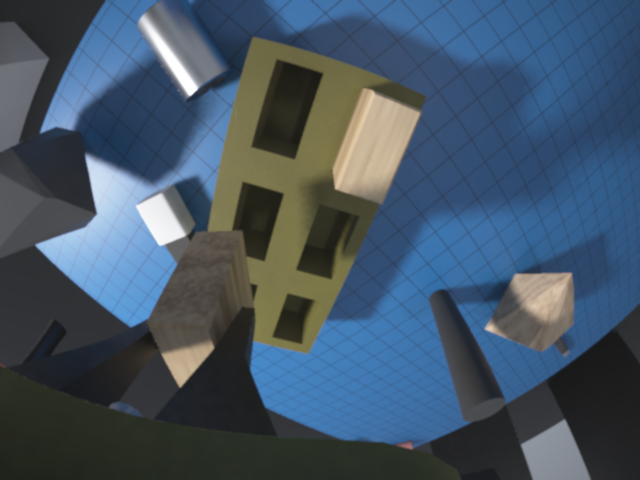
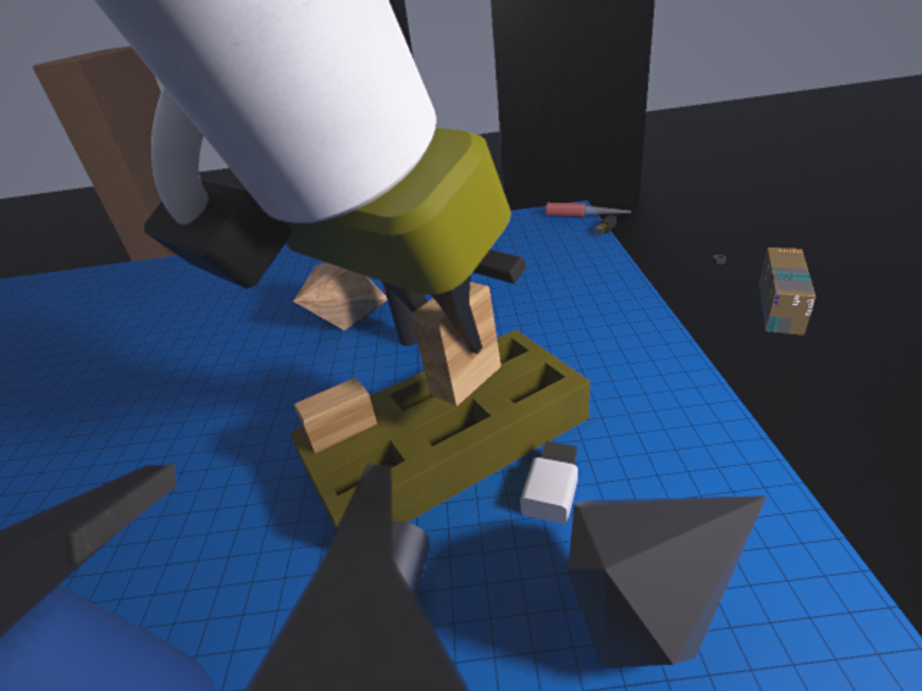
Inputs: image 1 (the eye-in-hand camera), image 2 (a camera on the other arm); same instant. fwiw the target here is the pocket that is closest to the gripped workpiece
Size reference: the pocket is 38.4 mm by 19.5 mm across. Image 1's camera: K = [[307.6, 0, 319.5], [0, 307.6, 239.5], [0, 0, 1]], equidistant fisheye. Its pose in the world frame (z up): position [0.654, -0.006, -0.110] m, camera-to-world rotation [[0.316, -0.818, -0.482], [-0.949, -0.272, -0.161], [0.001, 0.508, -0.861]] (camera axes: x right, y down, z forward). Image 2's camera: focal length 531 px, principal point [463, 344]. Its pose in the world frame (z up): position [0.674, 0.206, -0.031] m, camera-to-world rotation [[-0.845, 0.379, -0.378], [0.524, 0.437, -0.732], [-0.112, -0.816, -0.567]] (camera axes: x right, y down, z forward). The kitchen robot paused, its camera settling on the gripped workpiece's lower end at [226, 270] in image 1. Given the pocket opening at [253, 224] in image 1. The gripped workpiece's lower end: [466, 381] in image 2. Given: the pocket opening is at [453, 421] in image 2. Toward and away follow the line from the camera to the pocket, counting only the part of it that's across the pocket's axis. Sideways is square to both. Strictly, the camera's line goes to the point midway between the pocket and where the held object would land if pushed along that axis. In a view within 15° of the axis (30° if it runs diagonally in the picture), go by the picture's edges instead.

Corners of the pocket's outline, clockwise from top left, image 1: [242, 181], [284, 193], [264, 261], [227, 251]
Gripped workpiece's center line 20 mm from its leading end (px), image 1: [216, 302]
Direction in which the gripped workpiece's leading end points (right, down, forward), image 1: [-0.05, -0.50, 0.87]
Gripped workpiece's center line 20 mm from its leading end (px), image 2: [460, 351]
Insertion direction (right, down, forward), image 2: [0.11, 0.82, 0.57]
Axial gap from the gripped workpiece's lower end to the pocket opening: 2.70 cm
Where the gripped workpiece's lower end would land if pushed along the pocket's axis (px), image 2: [471, 418]
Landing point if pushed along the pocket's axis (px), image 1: [240, 237]
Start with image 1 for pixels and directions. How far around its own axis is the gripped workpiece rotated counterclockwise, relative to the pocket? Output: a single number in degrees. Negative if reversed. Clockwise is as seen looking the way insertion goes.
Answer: 18
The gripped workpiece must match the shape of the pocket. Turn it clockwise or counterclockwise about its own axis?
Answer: Clockwise
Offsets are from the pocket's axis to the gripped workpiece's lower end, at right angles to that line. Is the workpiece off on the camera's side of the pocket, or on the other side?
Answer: the other side
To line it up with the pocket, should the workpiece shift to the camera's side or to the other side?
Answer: the camera's side
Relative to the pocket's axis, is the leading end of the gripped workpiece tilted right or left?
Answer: Left
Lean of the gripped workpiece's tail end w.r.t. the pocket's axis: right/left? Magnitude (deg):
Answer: Right, 2°
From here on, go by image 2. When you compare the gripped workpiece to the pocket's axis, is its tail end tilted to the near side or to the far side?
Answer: Far side
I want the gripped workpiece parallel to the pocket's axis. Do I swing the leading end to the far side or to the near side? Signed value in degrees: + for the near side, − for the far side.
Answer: -2
